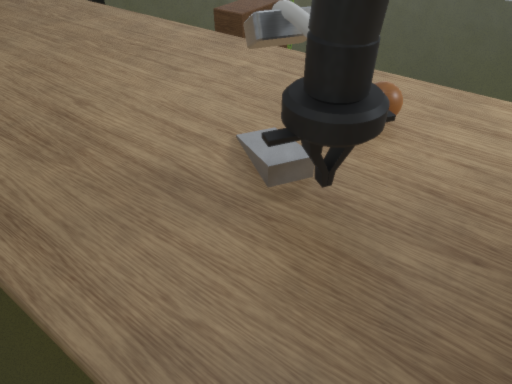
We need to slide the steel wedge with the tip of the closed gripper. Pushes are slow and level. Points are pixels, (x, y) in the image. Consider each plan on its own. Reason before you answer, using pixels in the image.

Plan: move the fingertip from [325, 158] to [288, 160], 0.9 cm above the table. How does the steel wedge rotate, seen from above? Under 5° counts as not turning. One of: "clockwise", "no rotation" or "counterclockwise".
Center of mass: [276, 155]
Looking along the push, its line passes 1.0 cm left of the center of mass.
Pushing on the left turns it clockwise.
Answer: clockwise

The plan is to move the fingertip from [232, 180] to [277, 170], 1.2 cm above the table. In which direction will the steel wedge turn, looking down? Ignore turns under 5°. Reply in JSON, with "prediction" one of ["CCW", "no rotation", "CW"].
Center of mass: [276, 155]
Looking along the push, its line passes 2.9 cm right of the center of mass.
Pushing on the right turns it counterclockwise.
Answer: {"prediction": "CCW"}

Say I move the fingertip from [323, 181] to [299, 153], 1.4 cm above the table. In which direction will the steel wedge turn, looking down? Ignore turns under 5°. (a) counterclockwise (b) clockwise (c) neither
Center of mass: [276, 155]
Looking along the push, its line passes 2.0 cm right of the center of mass.
Pushing on the right turns it counterclockwise.
Answer: a

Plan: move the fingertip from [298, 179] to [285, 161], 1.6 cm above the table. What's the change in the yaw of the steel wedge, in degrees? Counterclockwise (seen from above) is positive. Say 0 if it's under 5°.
Center of mass: [276, 155]
Looking along the push, its line passes 0.1 cm left of the center of mass.
That leaves almost no lever to turn it.
Answer: 0

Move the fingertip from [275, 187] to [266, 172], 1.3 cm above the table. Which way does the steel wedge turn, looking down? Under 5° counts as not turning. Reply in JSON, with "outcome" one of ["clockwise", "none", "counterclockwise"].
Center of mass: [276, 155]
Looking along the push, its line passes 2.3 cm left of the center of mass.
Pushing on the left turns it clockwise.
Answer: {"outcome": "clockwise"}
